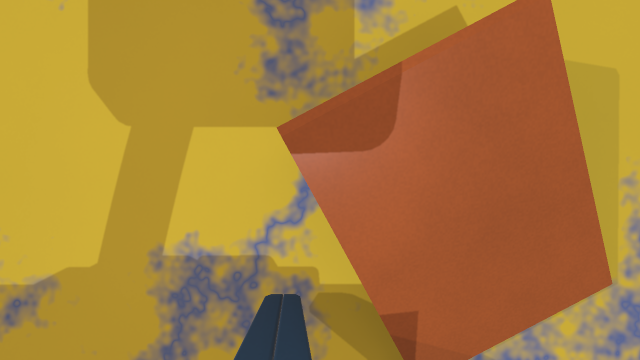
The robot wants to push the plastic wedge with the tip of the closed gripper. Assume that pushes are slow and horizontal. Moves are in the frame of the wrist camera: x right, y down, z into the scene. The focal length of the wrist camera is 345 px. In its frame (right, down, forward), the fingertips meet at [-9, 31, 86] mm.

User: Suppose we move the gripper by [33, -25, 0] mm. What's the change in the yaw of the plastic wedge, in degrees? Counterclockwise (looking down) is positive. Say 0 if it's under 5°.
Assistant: 0

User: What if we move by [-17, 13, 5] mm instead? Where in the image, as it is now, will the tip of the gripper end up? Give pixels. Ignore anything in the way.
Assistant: [222, 343]
